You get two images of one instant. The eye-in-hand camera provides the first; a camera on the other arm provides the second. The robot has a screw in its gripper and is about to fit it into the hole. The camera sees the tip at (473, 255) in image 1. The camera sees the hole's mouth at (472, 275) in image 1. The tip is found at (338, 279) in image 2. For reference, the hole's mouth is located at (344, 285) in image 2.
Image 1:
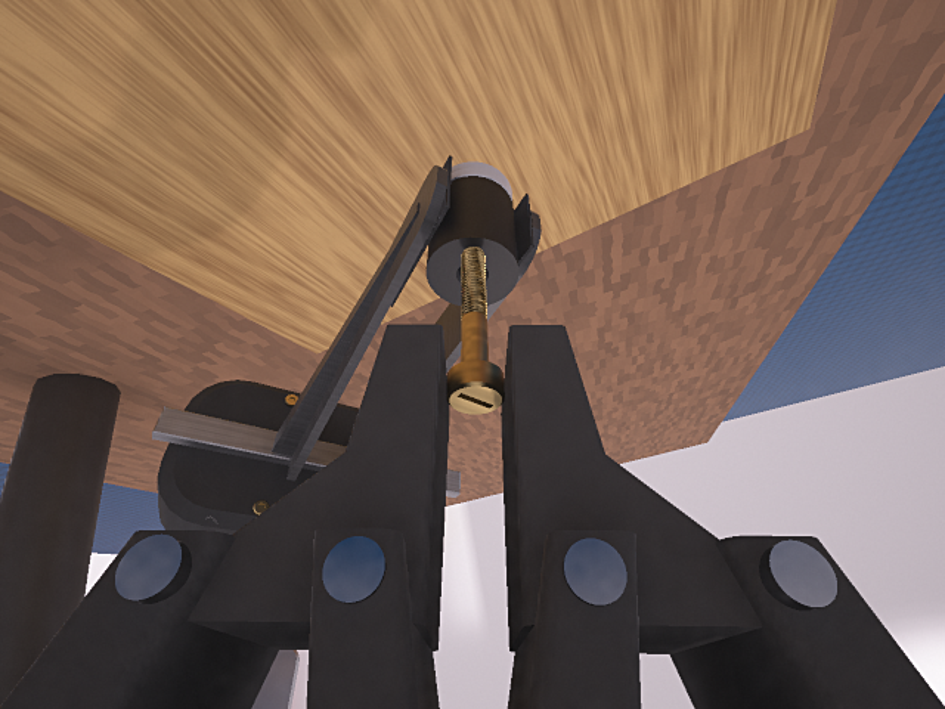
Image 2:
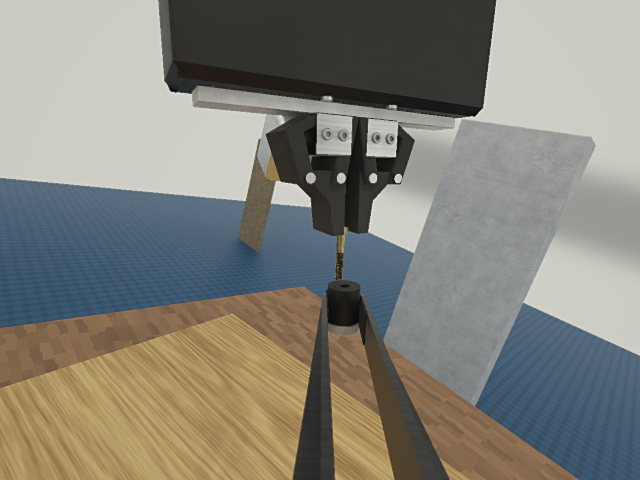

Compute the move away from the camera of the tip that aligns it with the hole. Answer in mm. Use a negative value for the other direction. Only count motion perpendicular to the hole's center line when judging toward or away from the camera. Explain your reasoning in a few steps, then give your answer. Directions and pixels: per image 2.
Image 2: tip at (338, 279), hole at (344, 285)
Image 1: tip at (473, 255), hole at (472, 275)
Let g be the gap along the axis, d the offset away from image 2's camera, and s the offset to the right in image 2
s ≈ -3.0 mm
In image 2 it looks 3.1 mm out along the axis: 0.94 g + 0.34 d = 3.1
In image 1 it looks -3.3 mm out along the axis: 0.67 g - 0.63 d + 0.39 s = -3.3
Solving: g = 1.5 mm, d = 5.0 mm
Final answer: -5.0
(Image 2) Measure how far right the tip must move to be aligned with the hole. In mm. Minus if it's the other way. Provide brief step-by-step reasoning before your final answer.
Tip at (338, 279), hole at (344, 285)
Gap along the axis ≈ 1.5 mm
Pushed straight in, it lands at (338, 281)
Its miss has a component of 5.9 px left
Scale that way ≈ 1.95 px/mm
Offset = 5.9 / 1.95 = 3.0 mm
Final answer: 3.0
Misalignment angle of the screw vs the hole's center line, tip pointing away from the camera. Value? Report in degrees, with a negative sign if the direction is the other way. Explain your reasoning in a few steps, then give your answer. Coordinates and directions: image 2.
If it were straight, the screw would be seen about 71° from end-on
It's seen about 72° from end-on
Its rear end leans 72 - 71 = 1° away from the camera, so its tip points towards the camera
Final answer: -1
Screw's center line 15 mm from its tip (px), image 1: (474, 322)
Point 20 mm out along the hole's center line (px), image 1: (472, 365)
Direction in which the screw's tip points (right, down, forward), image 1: [-0.01, -0.79, 0.61]
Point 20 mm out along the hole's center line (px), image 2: (346, 247)
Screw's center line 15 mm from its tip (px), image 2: (340, 251)
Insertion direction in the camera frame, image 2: [-0.03, 0.97, 0.22]
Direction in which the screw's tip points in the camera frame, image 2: [-0.04, 0.98, 0.22]
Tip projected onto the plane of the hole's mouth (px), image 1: (473, 249)
